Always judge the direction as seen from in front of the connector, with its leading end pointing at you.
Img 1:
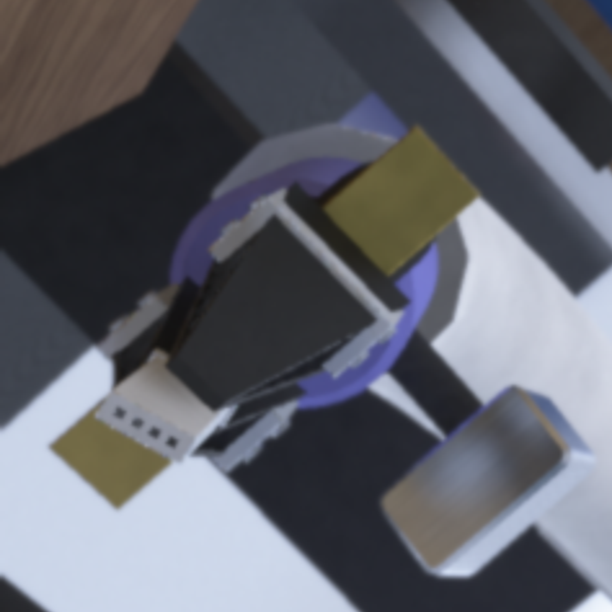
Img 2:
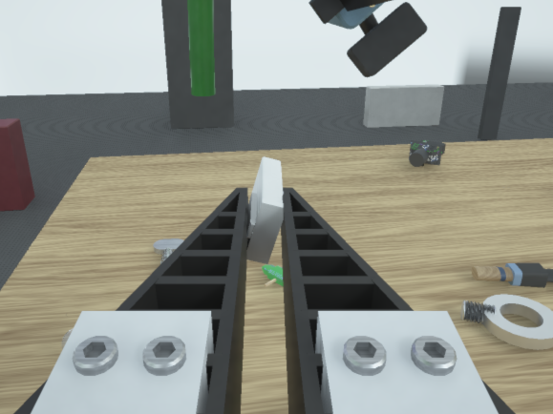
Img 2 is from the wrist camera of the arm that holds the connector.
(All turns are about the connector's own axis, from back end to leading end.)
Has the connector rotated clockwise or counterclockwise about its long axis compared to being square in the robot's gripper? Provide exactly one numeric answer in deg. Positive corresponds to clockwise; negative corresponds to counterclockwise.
-15

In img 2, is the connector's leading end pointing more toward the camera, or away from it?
Away

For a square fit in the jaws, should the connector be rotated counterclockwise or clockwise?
Clockwise
